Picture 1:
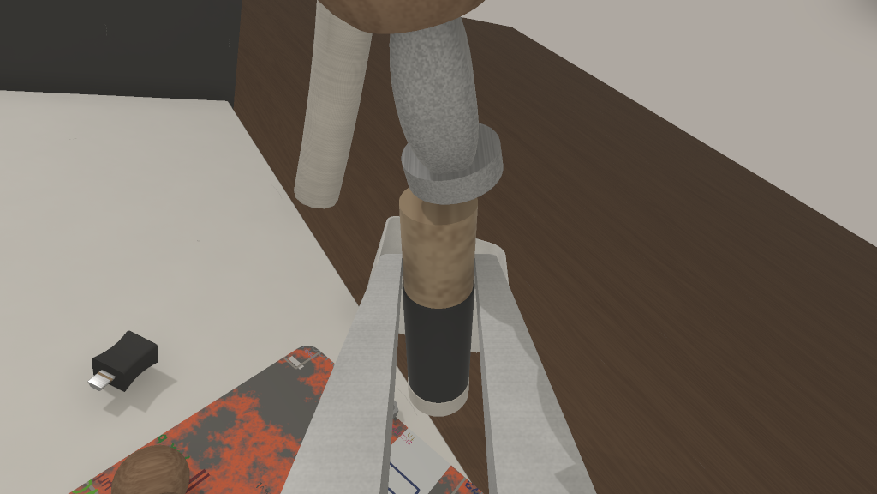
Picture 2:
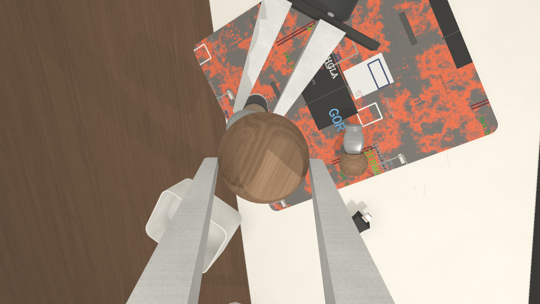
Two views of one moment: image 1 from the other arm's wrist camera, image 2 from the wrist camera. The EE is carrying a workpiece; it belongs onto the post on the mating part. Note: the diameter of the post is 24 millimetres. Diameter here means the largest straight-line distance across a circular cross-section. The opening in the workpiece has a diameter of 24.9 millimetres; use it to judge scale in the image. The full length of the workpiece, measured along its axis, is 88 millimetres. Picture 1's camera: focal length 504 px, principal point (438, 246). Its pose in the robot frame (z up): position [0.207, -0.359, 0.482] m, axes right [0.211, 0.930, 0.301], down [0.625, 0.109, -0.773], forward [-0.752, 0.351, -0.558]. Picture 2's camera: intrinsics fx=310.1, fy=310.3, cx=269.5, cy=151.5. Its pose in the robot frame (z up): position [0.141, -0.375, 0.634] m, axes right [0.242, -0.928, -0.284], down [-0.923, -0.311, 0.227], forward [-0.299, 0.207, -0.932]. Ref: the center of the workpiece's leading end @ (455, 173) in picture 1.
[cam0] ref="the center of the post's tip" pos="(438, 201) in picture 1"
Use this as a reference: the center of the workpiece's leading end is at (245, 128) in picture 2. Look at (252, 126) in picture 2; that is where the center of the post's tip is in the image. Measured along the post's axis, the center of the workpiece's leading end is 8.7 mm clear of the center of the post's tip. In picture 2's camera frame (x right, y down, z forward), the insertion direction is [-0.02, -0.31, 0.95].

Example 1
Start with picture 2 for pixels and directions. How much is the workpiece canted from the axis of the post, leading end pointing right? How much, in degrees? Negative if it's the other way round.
-12
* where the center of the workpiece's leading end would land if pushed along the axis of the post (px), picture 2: (245, 125)
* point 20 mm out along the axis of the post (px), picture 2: (251, 132)
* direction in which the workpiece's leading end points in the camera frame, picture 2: [-0.23, -0.31, 0.92]
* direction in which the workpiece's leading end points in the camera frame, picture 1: [0.19, 0.69, 0.69]
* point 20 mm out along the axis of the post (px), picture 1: (438, 141)
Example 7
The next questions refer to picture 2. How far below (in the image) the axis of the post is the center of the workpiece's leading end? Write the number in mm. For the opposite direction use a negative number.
-0.5
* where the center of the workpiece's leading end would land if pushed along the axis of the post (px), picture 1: (454, 197)
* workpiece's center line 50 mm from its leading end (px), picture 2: (257, 147)
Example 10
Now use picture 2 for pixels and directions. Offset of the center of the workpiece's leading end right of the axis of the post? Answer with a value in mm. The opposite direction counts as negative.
-5.2
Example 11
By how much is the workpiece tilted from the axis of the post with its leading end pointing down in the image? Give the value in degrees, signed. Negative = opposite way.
0
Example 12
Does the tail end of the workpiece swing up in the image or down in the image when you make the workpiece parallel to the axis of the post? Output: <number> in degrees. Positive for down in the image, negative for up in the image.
0
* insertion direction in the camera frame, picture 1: [0.00, 0.77, 0.64]
